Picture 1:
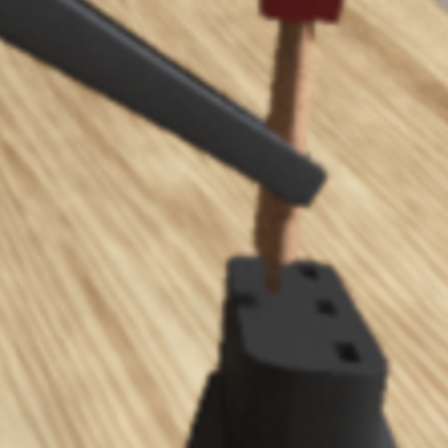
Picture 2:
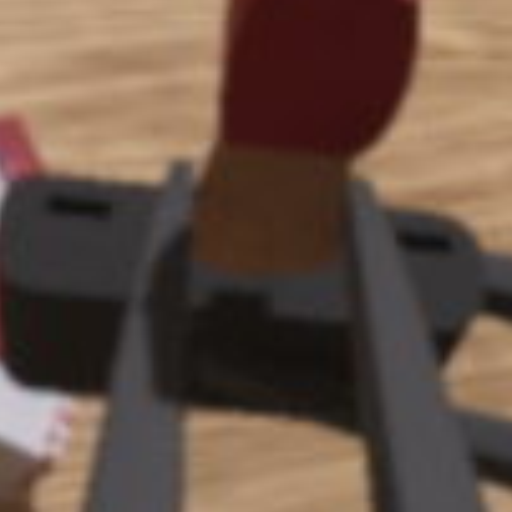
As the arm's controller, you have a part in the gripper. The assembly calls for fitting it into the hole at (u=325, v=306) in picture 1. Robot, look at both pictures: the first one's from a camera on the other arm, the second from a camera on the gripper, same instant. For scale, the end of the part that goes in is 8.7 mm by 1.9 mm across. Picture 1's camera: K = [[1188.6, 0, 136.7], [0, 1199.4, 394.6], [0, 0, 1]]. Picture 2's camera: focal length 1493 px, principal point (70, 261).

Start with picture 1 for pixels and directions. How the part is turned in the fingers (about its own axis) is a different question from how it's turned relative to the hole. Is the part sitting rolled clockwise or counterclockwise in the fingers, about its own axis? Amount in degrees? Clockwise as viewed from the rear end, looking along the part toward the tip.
0.0 deg

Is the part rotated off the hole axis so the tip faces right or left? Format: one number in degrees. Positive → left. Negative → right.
-0.6

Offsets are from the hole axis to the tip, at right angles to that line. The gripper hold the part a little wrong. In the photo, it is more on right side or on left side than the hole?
Left side

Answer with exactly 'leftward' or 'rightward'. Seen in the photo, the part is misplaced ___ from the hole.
leftward
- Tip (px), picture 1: (271, 286)
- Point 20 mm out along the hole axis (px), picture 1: (340, 182)
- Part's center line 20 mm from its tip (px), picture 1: (283, 160)
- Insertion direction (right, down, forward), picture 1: [-0.07, 0.94, 0.32]
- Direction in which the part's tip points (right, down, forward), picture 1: [-0.06, 0.94, 0.33]
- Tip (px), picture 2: (248, 269)
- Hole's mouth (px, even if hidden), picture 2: (248, 224)
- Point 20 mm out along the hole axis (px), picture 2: (265, 153)
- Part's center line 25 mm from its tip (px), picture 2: (274, 182)
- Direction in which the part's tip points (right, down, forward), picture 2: [-0.03, 0.46, 0.89]
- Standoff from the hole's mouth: 2.8 mm
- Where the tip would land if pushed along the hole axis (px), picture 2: (246, 278)
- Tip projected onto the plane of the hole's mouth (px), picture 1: (269, 302)

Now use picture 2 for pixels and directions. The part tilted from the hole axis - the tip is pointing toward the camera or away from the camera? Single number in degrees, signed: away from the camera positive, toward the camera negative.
0.5
